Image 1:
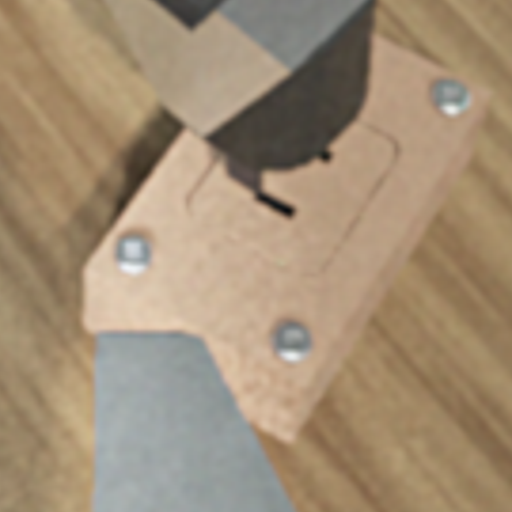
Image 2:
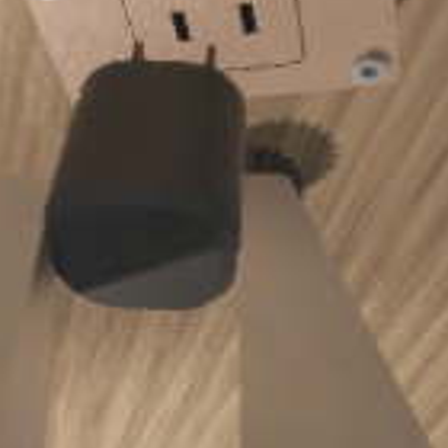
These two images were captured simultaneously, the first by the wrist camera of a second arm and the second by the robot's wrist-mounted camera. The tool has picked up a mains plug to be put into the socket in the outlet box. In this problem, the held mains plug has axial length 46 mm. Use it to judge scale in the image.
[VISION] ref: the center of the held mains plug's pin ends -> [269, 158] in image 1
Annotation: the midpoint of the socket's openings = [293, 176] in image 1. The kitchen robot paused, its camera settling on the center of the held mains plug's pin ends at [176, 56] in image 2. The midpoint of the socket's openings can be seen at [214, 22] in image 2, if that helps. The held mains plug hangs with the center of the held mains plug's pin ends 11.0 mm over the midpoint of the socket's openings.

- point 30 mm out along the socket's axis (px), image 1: [315, 72]
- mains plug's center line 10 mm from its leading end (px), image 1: [270, 122]
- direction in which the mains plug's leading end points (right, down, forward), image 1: [0.08, 0.53, 0.84]
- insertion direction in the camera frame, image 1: [-0.01, 0.51, 0.86]
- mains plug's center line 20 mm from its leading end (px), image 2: [162, 133]
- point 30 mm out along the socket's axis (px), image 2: [205, 144]
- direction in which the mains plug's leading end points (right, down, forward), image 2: [0.07, -0.67, 0.73]
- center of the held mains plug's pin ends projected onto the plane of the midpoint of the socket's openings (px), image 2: [181, 15]
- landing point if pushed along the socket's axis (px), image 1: [263, 194]
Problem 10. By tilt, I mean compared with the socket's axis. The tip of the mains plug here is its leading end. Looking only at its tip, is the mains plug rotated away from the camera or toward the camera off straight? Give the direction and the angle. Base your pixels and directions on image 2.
Away from the camera, 5°
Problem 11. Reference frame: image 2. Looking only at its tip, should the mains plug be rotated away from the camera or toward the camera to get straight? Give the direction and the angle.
Toward the camera, 5°
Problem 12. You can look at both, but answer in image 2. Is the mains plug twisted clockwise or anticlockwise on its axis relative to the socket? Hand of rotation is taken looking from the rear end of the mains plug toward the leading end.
clockwise
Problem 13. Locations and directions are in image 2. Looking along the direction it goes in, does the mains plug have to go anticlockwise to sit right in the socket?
Yes
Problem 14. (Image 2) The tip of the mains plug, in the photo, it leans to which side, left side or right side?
right
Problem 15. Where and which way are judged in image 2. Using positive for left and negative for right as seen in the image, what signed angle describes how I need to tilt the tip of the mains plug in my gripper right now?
2°
